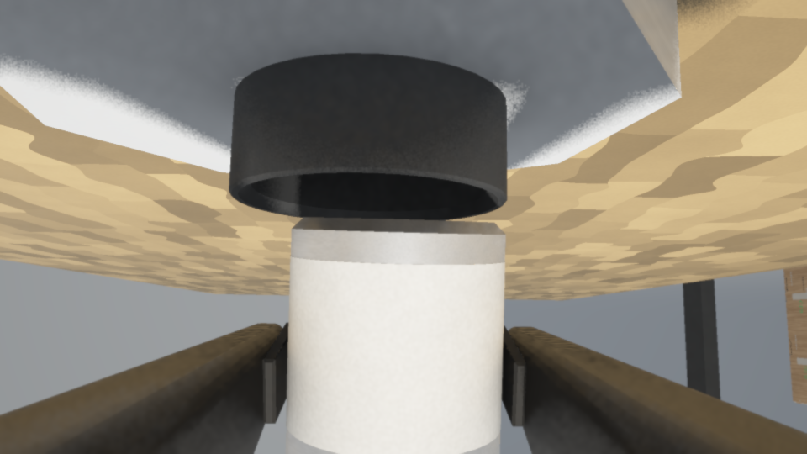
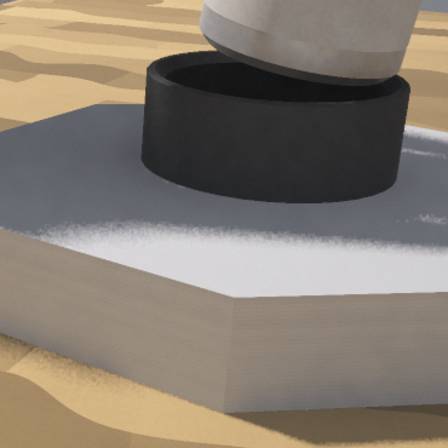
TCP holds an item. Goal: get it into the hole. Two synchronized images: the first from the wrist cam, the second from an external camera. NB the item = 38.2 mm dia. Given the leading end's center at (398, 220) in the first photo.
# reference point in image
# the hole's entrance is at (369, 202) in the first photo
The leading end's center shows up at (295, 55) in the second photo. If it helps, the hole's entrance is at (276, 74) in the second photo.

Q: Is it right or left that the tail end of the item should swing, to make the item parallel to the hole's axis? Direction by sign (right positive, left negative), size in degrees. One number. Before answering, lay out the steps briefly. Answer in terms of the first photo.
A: Leading end at (398, 220)
30 mm back along its center line: (394, 386)
If it were straight, that would be at (395, 390)
The difference has a component of 0.7 px left
At about 5.65 px/mm, that's 0.7 / 5.65 = 0.1 mm
Its tail end leans asin(0.1 / 30) = 0° that way
Answer: 0
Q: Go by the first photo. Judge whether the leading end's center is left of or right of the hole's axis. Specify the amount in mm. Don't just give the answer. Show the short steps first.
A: Leading end at (398, 220), hole at (369, 202)
Gap along the axis ≈ 2.8 mm
Pushed straight in, it lands at (399, 204)
Its miss has a component of 29.8 px right
Scale that way ≈ 5.58 px/mm
Offset = 29.8 / 5.58 = 5.3 mm
Answer: Right, 5.3 mm
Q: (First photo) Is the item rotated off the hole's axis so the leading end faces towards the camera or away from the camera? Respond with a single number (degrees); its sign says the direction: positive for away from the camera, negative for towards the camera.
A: -9
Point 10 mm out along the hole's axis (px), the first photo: (368, 258)
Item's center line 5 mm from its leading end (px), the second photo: (302, 29)
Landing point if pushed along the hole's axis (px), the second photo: (293, 70)
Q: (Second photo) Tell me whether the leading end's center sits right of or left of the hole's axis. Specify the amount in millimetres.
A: Right, 3.2 mm
